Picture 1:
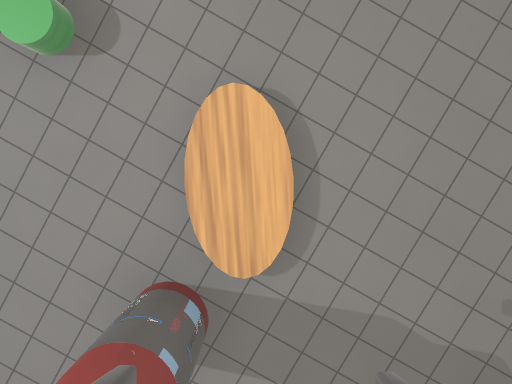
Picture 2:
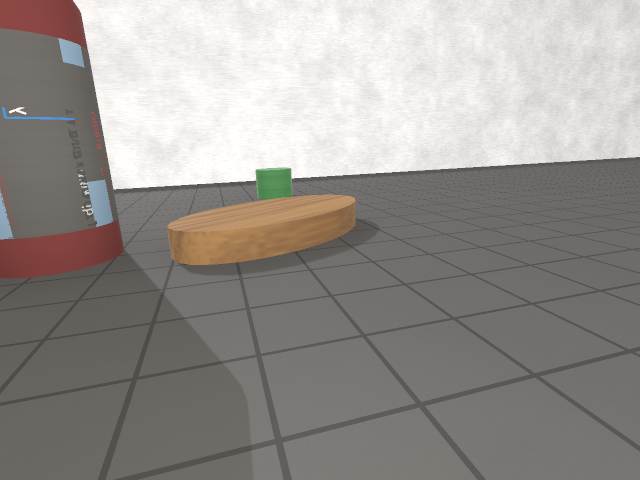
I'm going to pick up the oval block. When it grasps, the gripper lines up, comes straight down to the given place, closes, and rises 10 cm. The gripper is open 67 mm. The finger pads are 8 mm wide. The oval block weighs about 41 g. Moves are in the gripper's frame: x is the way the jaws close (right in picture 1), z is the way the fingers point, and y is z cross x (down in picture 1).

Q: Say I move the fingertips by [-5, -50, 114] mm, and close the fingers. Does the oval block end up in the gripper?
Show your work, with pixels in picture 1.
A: Open fingertips: [191, 179] and [314, 181]
Their height above the table: 18 mm
Way in: clear.
Between the pads: nothing. They close 4 mm short of it.
Answer: No.

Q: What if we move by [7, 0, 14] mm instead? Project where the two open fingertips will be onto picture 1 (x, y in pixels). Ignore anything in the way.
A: [172, 353] and [386, 359]

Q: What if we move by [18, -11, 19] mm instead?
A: [207, 313] and [415, 318]

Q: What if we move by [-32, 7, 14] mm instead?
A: [52, 371] and [262, 376]
